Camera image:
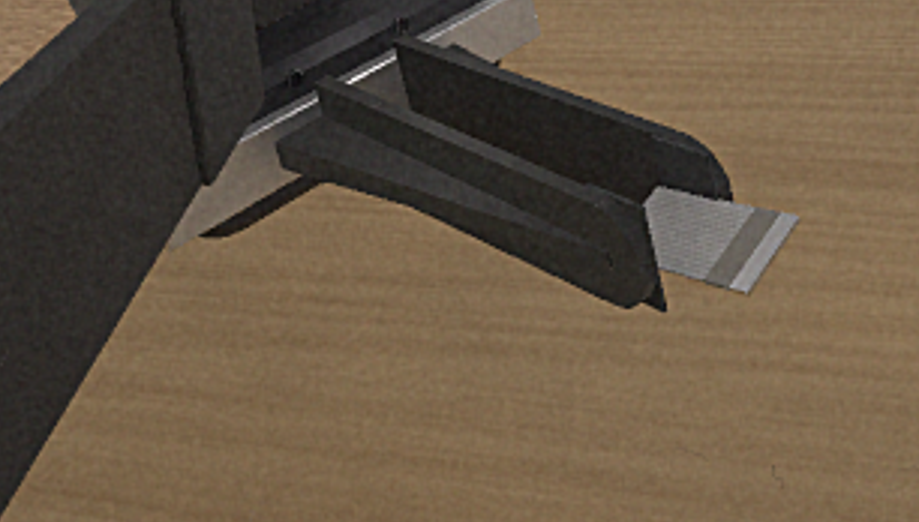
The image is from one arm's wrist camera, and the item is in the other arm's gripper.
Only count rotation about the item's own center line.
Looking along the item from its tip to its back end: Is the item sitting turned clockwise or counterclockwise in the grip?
counterclockwise
